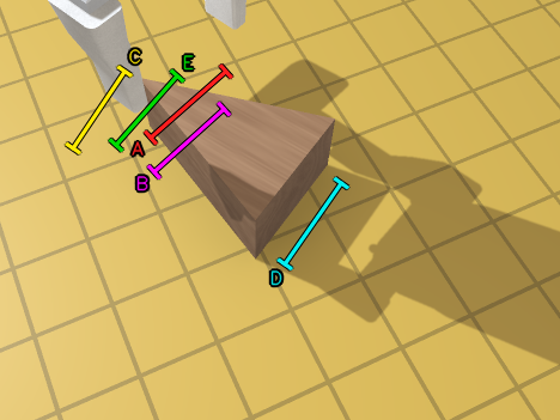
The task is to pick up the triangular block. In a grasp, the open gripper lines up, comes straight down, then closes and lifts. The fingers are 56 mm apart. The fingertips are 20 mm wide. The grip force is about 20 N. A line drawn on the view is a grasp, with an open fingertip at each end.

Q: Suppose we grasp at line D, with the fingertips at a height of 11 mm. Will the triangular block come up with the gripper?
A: No
